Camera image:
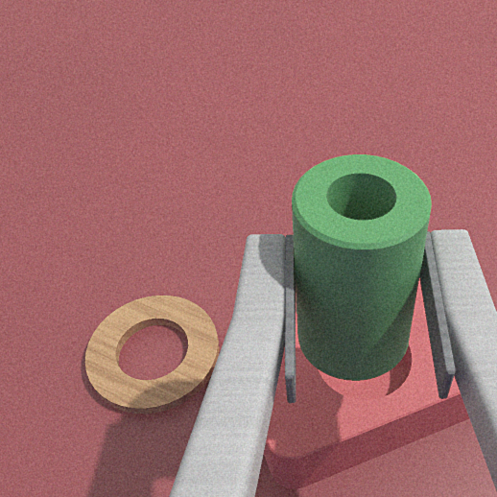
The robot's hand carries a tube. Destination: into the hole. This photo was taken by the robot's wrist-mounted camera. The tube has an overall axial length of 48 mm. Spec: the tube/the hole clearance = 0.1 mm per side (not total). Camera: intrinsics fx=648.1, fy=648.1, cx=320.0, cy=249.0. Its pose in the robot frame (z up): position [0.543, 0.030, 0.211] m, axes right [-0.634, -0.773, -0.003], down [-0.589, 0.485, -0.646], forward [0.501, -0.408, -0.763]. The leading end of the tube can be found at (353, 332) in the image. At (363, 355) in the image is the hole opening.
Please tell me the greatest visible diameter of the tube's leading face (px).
111 px
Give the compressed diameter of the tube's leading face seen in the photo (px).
90 px
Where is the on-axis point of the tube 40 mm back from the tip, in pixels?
(359, 222)
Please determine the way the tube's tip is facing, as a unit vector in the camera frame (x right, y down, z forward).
[0.00, 0.69, 0.73]
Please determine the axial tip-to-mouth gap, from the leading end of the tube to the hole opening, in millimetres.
28.2 mm
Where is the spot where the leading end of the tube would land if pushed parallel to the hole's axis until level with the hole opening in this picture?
(349, 385)
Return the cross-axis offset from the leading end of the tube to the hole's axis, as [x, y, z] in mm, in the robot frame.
[4.8, -9.7, 0.0]
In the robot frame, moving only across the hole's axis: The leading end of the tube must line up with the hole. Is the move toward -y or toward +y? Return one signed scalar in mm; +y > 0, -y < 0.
-9.7
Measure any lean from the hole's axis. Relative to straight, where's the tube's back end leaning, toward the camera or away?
It's leaning away from the camera.
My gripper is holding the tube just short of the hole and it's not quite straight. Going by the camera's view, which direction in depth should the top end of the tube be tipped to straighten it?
Toward the camera
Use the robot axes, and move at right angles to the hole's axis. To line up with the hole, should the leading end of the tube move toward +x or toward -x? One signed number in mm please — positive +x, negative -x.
4.8
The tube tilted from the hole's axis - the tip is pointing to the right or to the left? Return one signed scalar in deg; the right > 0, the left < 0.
0
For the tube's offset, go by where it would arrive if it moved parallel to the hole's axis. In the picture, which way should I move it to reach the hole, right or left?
right
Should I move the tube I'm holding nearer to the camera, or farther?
I should move it farther.
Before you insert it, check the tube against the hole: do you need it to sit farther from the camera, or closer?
Farther
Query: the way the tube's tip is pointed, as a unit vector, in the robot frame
[-0.04, 0.03, -1.00]
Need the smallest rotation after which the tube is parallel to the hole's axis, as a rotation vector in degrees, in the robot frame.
[-2, -2, 0]
